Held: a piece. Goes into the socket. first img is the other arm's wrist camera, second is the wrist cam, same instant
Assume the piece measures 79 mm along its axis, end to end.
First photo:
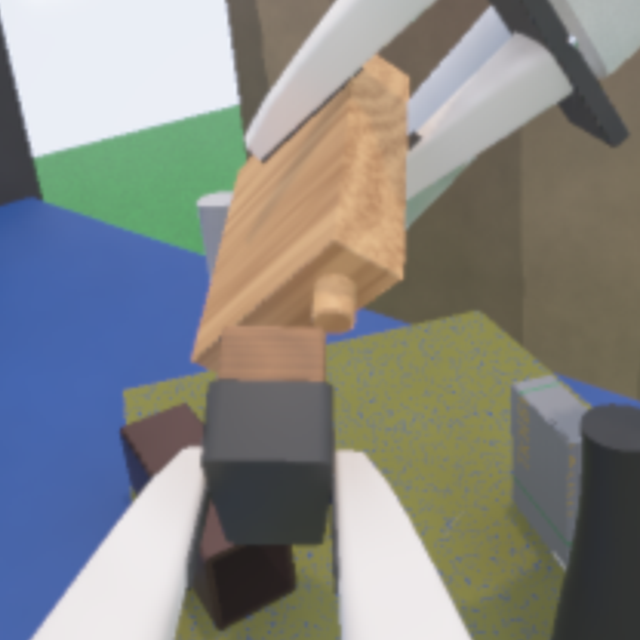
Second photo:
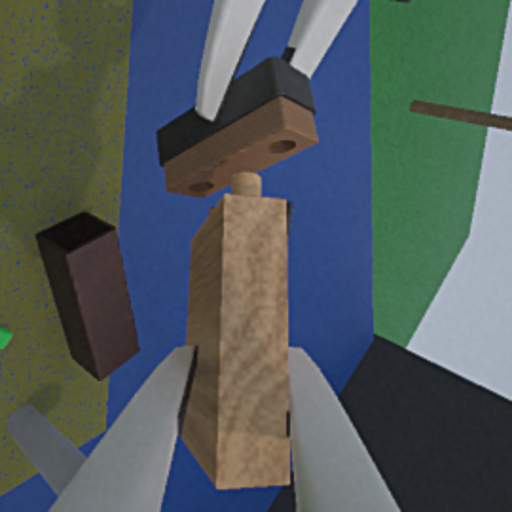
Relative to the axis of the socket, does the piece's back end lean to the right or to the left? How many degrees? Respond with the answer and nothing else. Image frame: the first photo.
Right, 6 degrees
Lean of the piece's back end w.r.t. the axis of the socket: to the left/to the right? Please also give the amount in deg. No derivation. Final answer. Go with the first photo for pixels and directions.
Right, 6 degrees
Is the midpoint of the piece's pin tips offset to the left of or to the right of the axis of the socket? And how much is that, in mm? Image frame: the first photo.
Right, 0.7 mm
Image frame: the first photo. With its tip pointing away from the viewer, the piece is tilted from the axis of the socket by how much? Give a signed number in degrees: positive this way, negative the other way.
-8
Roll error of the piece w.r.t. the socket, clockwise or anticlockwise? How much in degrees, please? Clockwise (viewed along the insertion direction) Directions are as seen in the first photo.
Anticlockwise, 34 degrees
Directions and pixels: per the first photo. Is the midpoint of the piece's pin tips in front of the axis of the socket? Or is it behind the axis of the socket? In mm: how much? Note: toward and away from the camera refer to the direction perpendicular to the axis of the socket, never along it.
Behind, 4.2 mm
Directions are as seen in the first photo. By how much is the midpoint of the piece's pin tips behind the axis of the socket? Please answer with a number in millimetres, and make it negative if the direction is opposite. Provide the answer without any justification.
4.2
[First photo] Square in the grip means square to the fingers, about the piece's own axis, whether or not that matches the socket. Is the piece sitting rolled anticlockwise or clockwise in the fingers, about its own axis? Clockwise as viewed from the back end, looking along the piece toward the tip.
Clockwise
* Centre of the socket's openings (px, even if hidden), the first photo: (276, 388)
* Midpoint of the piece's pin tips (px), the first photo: (281, 360)
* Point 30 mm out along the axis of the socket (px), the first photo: (282, 262)
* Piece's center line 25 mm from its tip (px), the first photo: (295, 271)
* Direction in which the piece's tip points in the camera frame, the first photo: [-0.11, 0.73, -0.68]
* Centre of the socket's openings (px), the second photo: (238, 168)
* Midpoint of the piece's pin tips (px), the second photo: (231, 194)
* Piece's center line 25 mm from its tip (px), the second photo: (229, 268)
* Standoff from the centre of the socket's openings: 7.9 mm
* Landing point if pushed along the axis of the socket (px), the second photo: (228, 172)
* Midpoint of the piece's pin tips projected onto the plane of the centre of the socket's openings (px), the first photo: (279, 396)
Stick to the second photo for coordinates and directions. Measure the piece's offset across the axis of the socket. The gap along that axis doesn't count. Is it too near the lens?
No
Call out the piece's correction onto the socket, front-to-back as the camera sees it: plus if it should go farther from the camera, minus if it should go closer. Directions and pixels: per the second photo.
-2.2 mm
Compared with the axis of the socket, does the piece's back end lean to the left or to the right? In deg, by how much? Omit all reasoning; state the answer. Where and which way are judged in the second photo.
Left, 10 degrees
